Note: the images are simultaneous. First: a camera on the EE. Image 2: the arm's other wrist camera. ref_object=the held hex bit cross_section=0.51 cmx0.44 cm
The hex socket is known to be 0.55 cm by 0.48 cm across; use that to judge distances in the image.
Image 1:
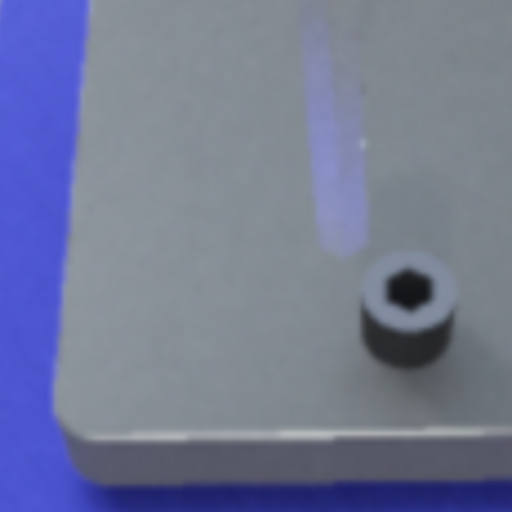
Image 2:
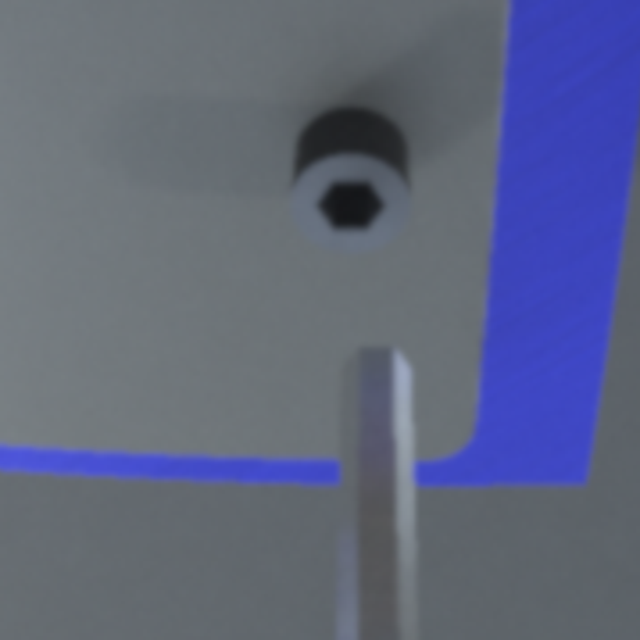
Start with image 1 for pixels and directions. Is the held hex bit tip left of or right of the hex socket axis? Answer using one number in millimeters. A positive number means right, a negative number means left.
-6
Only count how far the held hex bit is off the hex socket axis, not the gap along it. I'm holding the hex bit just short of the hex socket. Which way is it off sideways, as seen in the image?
Left.
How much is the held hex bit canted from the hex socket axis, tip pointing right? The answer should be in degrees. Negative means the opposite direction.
2
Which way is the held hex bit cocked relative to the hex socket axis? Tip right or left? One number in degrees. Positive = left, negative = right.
-2
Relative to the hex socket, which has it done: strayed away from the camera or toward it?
toward
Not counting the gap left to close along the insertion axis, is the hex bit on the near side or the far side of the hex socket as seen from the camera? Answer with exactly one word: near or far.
near
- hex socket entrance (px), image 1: (409, 289)
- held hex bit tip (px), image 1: (343, 237)
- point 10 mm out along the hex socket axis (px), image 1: (413, 226)
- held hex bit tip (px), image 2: (375, 365)
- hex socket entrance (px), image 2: (350, 205)
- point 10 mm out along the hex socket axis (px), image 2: (349, 285)
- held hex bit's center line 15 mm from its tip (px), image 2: (376, 520)
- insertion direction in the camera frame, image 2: [0.00, -0.44, 0.90]
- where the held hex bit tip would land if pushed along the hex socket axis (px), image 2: (375, 272)
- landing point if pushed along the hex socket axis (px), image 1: (343, 308)
